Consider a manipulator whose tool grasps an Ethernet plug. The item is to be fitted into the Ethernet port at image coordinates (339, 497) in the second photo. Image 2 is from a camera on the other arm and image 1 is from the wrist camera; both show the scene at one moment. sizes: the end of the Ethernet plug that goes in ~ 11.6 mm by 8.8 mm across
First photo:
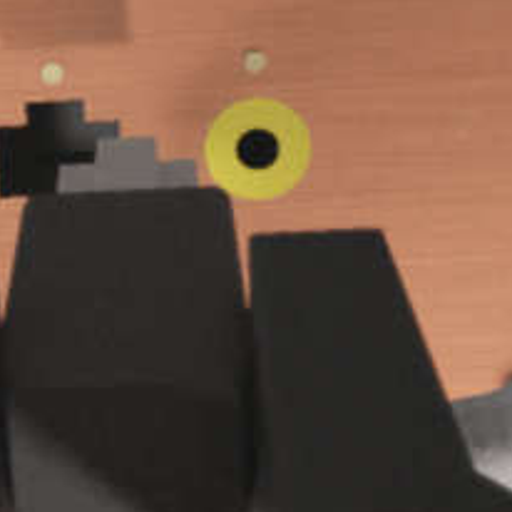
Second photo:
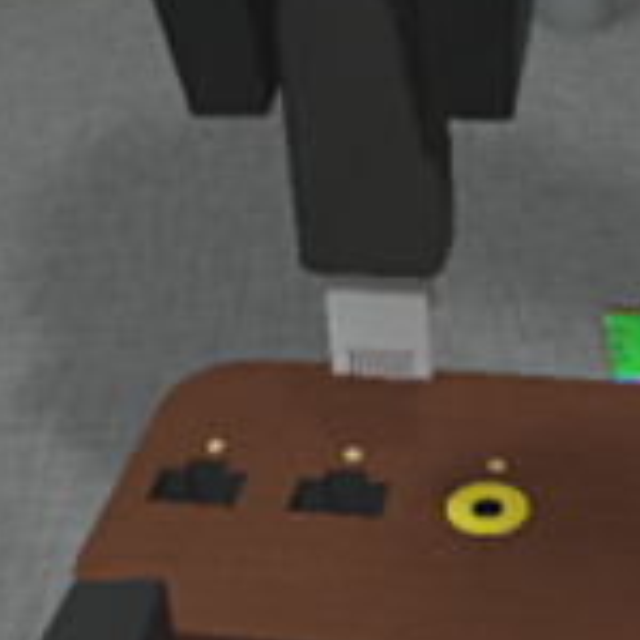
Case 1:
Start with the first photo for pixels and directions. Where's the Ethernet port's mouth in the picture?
[58, 159]
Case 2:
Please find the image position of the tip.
[130, 197]
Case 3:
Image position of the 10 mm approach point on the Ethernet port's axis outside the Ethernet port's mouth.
[54, 190]
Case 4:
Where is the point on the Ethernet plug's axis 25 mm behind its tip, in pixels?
[128, 302]
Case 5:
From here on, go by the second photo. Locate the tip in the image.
[387, 362]
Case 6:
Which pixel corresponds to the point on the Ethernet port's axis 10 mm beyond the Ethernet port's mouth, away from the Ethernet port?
[332, 433]
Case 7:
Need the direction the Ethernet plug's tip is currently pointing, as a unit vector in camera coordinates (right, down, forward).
[0.06, 0.75, 0.65]
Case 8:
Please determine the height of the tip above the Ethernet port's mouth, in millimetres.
20
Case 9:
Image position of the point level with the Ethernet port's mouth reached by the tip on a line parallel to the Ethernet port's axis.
[396, 491]
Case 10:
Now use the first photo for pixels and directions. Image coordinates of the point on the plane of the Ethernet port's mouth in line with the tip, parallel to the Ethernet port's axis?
[130, 135]
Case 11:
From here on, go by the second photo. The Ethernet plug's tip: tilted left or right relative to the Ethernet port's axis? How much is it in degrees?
0°
